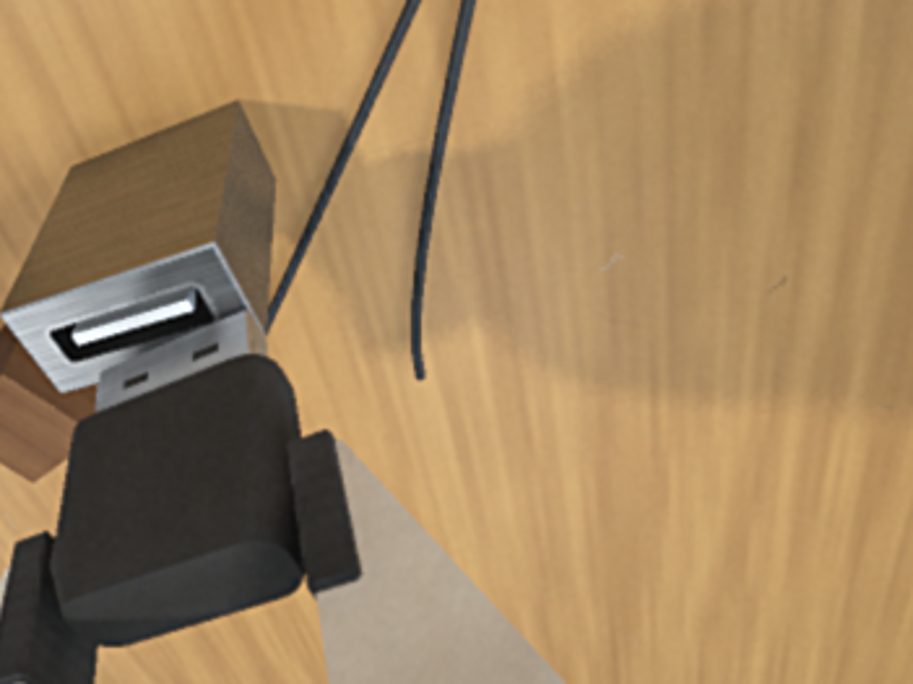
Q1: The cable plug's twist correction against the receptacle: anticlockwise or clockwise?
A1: The twist correction is clockwise.
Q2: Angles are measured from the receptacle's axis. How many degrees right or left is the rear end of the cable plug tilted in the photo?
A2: 6° right.
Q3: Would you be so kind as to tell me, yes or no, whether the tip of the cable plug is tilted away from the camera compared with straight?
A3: Yes
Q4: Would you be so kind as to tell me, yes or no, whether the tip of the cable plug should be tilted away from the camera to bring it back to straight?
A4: No
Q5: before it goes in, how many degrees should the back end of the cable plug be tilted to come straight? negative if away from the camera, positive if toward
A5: -5°
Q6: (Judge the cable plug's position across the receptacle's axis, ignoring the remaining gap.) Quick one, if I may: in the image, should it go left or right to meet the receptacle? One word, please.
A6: left
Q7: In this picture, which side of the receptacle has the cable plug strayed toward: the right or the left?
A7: It has strayed toward the right.
